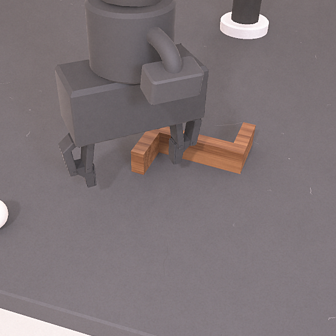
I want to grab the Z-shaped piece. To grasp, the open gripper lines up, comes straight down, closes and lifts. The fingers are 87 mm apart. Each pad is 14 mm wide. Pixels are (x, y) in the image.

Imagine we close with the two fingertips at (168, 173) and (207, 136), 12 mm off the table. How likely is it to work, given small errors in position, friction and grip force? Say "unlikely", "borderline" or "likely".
likely
